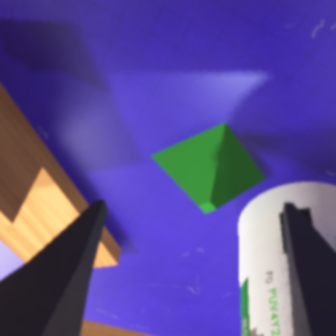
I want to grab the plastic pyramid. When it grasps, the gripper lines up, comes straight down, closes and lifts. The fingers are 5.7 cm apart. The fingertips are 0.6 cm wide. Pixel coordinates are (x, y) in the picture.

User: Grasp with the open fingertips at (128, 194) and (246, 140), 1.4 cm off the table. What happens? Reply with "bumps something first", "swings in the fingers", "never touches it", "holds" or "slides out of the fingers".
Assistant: never touches it
